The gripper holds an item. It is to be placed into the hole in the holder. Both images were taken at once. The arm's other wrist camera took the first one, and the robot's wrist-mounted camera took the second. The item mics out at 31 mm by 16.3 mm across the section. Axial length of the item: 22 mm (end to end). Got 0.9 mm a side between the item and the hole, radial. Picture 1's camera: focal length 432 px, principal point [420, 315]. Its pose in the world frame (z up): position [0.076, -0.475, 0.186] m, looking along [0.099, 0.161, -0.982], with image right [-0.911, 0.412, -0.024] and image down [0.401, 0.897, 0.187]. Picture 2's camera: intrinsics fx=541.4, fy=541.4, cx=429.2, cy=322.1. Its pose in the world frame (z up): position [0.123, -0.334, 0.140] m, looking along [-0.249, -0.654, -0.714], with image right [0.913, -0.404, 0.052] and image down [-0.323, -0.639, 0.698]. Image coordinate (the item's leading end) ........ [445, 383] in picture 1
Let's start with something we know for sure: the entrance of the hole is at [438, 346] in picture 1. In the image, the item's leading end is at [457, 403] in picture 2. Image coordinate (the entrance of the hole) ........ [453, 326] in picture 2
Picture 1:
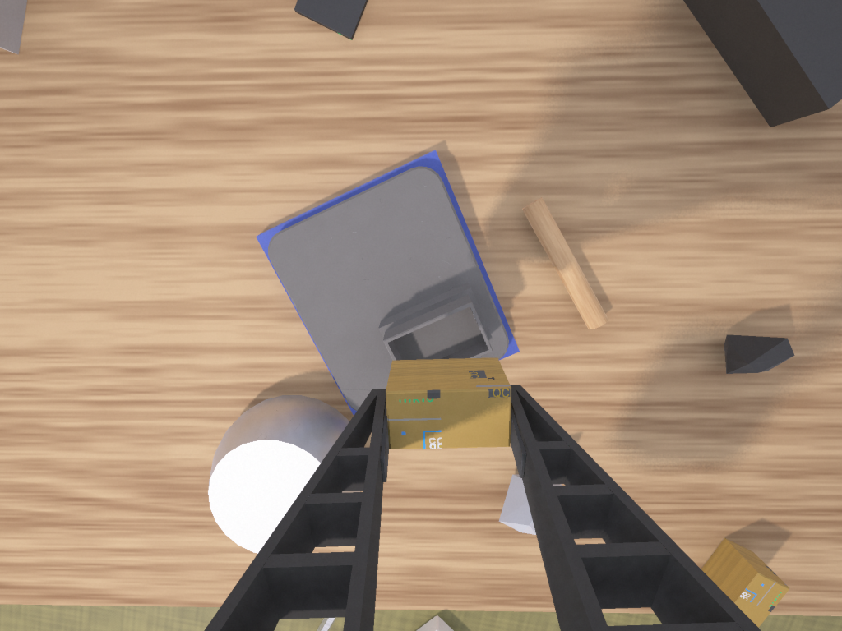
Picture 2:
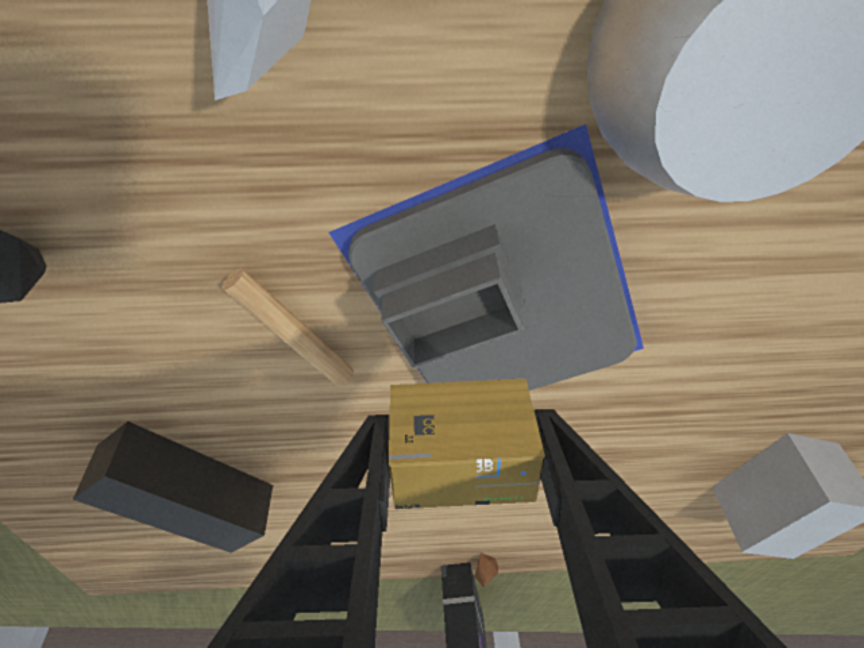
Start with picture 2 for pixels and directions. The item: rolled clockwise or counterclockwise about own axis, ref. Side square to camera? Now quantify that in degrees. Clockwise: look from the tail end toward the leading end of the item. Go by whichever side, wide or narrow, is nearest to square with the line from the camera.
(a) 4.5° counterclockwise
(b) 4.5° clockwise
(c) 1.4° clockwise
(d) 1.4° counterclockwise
b
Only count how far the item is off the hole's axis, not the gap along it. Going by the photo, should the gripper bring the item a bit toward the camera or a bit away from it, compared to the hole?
A bit away from the camera, 2 mm.
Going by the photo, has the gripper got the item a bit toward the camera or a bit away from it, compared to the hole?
A bit toward the camera, 2 mm.
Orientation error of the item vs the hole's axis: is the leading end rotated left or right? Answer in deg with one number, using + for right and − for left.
-1.3
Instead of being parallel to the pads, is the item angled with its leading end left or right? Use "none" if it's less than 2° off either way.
none
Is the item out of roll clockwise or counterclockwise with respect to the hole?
clockwise
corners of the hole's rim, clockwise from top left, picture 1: [387, 342], [470, 306], [489, 349], [408, 384]
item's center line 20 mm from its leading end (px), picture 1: [448, 415]
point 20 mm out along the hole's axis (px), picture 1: [441, 366]
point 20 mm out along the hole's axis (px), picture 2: [457, 377]
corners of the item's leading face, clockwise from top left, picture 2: [392, 384], [523, 378], [517, 421], [396, 427]
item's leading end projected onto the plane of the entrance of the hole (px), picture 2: [451, 322]
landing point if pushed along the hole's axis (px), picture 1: [440, 350]
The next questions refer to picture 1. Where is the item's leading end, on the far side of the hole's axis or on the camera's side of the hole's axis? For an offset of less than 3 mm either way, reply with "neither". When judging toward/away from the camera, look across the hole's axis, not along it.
neither
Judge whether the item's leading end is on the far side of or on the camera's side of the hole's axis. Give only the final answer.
far side
